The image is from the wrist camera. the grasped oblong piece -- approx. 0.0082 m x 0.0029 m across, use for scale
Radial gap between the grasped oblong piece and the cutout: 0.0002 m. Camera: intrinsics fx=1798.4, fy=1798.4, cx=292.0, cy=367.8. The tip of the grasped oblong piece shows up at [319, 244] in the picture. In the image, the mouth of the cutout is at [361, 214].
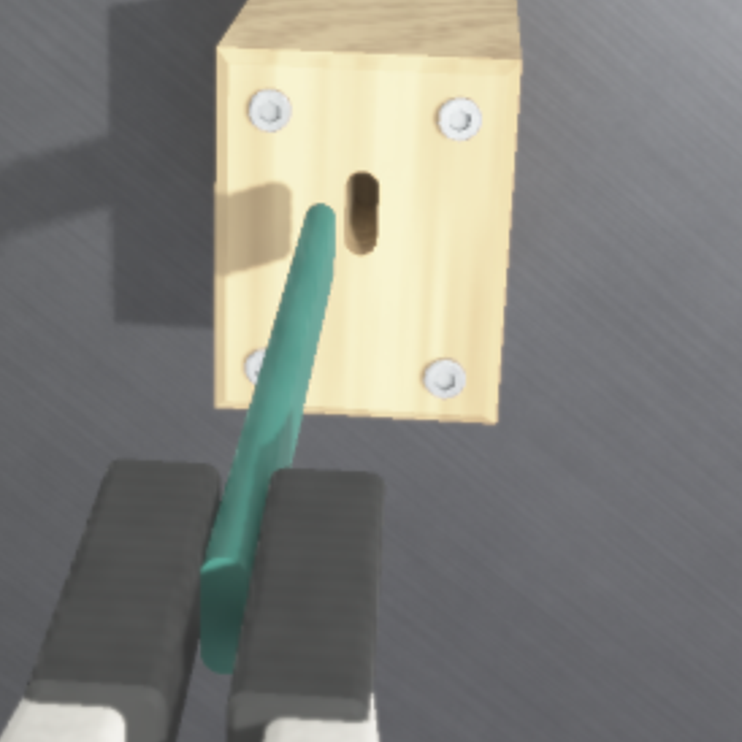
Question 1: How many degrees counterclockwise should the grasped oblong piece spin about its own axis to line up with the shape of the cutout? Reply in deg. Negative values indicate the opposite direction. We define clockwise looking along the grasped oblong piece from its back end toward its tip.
0
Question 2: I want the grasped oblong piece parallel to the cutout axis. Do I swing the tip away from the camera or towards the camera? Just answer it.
Away
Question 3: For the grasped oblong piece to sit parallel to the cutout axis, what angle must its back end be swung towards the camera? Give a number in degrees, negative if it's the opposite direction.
2
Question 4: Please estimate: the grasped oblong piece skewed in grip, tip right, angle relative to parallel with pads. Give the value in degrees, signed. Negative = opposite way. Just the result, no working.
1
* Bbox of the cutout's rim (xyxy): [343, 172, 378, 255]
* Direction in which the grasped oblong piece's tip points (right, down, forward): [0.10, -0.40, 0.91]
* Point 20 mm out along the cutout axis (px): [346, 280]
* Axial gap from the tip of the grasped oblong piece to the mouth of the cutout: 0.0110 m
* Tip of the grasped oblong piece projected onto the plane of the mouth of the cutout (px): [329, 210]
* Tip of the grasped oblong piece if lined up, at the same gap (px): [353, 249]
